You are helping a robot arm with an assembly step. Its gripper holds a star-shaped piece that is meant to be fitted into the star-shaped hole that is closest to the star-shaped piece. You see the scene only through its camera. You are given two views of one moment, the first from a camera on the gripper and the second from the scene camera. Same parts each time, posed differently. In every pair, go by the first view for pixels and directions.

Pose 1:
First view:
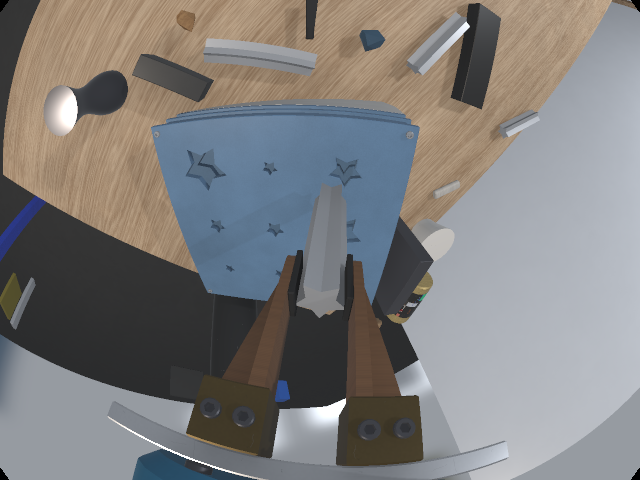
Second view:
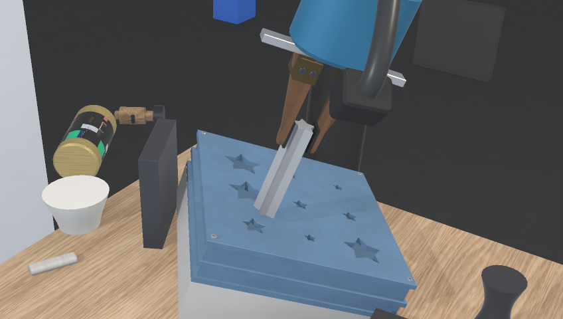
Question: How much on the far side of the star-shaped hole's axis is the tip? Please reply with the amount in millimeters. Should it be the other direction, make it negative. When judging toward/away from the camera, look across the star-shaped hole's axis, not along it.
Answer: 12.6
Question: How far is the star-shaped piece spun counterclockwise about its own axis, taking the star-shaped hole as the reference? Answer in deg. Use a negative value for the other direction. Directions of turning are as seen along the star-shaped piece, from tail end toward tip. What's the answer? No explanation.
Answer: 0
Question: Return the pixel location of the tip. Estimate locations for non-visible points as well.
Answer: (331, 195)
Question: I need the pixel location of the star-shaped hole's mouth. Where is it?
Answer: (345, 172)

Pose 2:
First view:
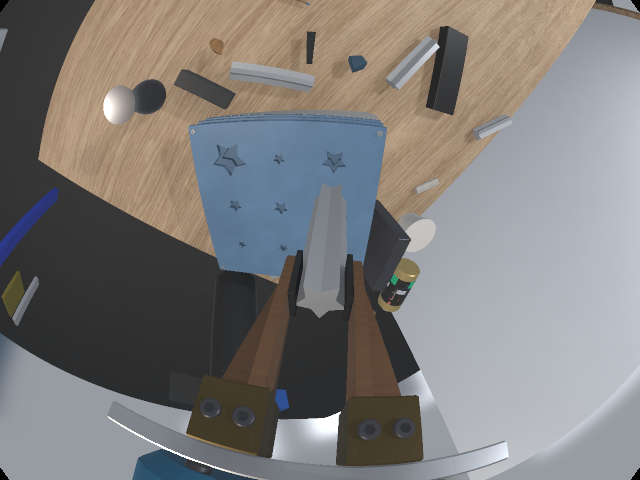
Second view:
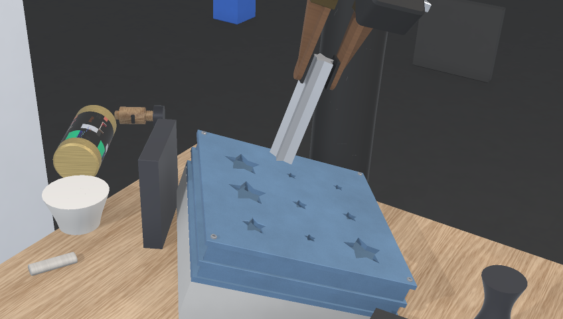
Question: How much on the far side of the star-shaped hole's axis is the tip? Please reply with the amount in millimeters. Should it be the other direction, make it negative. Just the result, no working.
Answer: 0.0
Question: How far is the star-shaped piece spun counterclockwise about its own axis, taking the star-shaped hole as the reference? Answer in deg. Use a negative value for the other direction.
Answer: 0
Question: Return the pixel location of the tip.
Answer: (331, 195)
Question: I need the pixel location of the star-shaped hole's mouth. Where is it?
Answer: (334, 162)

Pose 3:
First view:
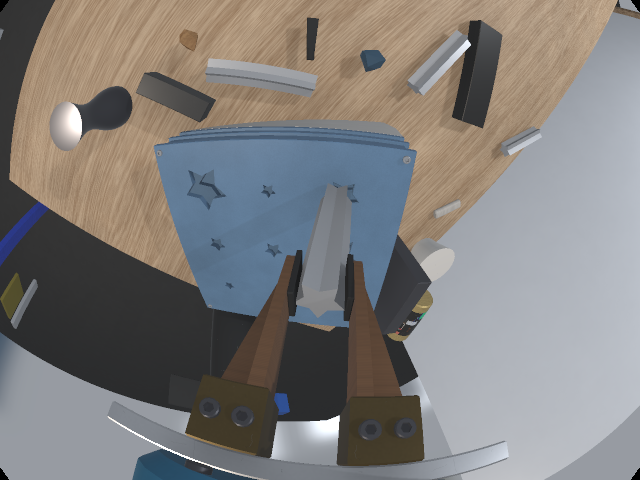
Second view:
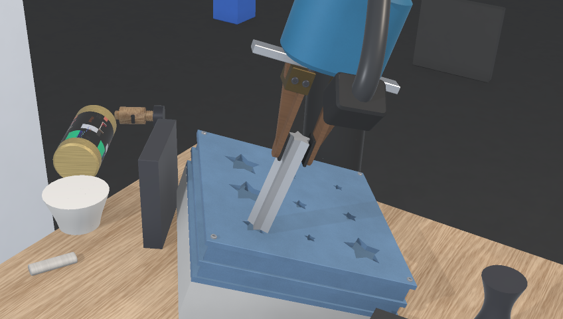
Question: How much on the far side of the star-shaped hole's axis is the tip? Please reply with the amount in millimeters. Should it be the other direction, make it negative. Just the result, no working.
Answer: -0.5
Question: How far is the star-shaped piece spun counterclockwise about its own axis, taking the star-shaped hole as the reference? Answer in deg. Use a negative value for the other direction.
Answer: 0
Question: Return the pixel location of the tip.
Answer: (336, 196)
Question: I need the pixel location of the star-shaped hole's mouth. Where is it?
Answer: (342, 196)

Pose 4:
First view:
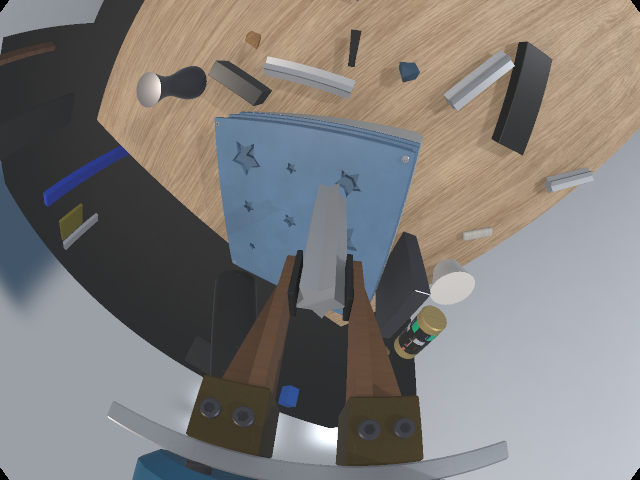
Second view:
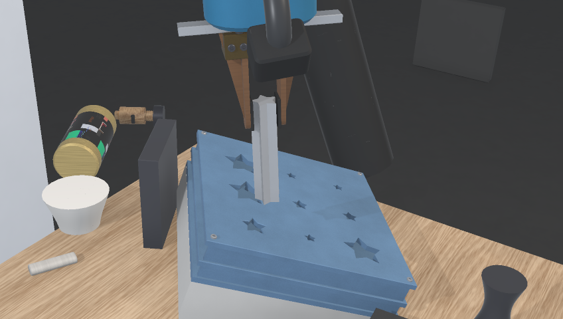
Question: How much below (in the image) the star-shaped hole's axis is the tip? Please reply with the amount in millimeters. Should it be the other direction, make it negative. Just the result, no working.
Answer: -1.5
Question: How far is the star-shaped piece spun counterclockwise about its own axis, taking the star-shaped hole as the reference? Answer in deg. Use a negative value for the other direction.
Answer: 10
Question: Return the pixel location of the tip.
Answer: (330, 195)
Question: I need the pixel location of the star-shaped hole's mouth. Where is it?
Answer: (348, 183)

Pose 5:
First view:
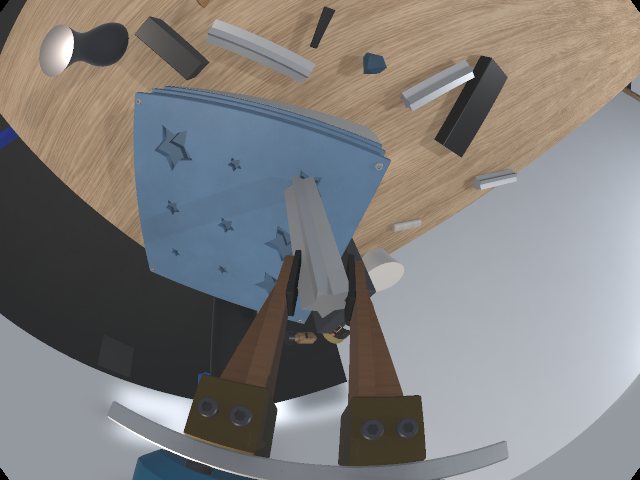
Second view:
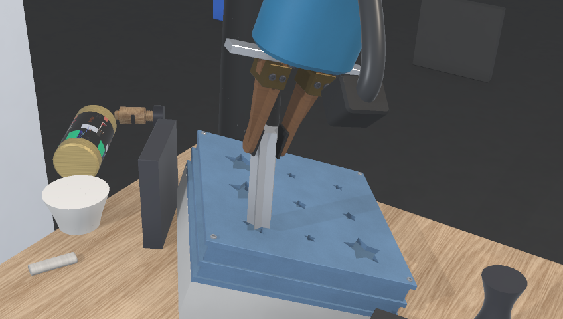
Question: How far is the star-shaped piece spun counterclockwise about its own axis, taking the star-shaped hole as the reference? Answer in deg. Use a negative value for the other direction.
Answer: 6
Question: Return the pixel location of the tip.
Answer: (300, 187)
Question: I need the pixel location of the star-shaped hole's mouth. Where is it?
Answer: (306, 186)

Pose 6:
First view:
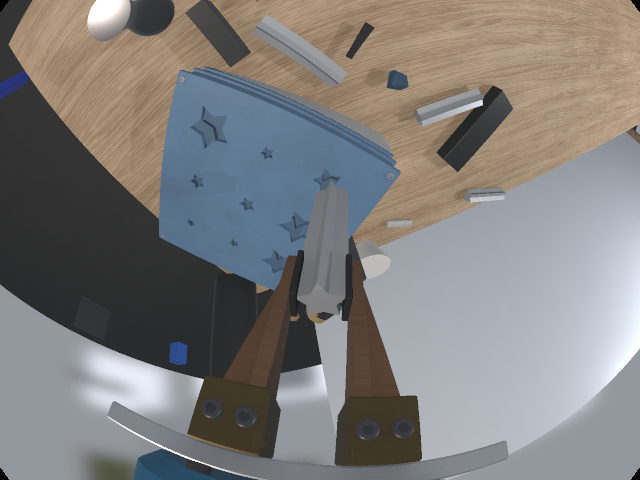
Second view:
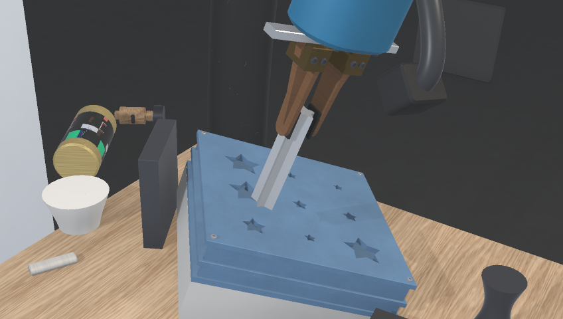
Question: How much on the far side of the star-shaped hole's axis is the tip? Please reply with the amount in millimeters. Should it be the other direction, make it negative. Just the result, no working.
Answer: -5.5
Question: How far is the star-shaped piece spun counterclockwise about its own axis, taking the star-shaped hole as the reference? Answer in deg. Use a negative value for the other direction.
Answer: -1
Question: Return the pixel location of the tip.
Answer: (332, 195)
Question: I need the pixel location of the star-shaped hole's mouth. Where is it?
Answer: (327, 182)
